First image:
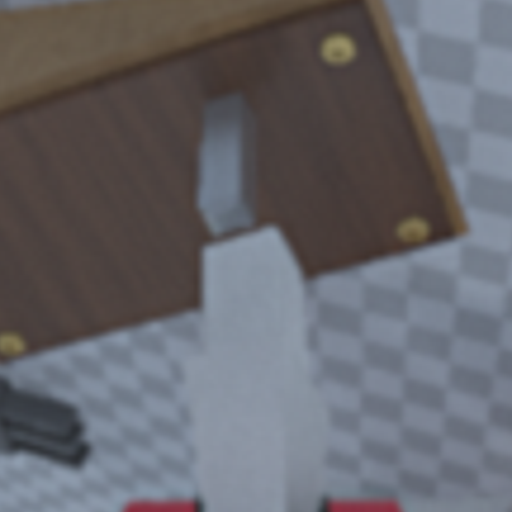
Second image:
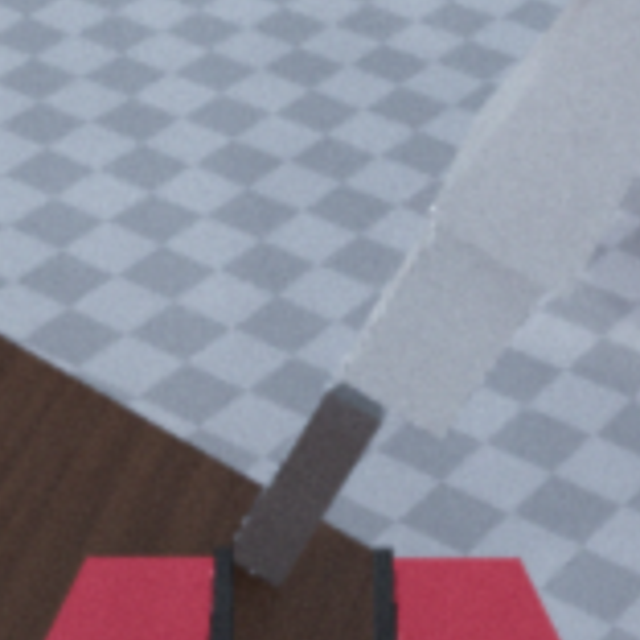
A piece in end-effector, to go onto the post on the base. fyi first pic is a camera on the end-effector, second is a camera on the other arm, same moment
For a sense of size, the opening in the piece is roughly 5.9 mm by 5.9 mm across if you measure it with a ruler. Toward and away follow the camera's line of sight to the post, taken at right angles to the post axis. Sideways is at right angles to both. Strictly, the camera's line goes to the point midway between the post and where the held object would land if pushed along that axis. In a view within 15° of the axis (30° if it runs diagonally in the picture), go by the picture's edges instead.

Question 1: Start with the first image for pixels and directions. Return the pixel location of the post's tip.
(227, 221)
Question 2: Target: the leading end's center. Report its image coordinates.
(253, 261)
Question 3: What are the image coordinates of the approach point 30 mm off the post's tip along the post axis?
(222, 402)
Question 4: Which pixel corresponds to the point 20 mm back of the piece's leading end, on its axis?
(257, 384)
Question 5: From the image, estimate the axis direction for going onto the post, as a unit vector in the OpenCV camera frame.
[0.00, -0.72, 0.70]
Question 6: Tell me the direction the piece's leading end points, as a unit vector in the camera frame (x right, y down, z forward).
[-0.03, -0.73, 0.68]
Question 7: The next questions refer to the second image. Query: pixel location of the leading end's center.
(405, 376)
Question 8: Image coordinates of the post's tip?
(369, 378)
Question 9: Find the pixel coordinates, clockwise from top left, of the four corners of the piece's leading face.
(370, 313), (470, 372), (441, 442), (336, 380)
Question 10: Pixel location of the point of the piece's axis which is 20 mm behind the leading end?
(518, 207)
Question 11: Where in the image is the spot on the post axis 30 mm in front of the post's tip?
(532, 114)
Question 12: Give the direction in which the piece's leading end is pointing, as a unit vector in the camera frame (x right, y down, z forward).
[-0.41, 0.69, 0.60]
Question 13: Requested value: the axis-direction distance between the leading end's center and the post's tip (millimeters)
4.7
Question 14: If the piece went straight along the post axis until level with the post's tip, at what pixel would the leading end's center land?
(380, 415)
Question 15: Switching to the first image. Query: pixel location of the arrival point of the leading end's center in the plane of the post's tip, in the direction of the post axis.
(253, 236)
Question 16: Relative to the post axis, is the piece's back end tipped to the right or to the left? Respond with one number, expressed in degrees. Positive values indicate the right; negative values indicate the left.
2
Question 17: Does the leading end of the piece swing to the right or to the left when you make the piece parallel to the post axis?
Right
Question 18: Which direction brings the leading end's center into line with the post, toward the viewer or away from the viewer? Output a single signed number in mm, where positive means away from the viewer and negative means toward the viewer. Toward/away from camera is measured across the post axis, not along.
-2.5
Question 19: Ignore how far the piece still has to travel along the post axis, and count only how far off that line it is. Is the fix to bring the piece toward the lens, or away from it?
Toward the lens, 2.5 mm.
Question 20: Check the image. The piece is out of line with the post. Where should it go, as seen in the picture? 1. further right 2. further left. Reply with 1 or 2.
2
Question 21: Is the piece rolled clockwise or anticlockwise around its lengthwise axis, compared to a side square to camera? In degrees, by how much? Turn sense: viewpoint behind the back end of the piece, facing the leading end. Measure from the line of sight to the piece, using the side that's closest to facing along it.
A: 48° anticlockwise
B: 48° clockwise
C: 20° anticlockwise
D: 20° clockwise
C
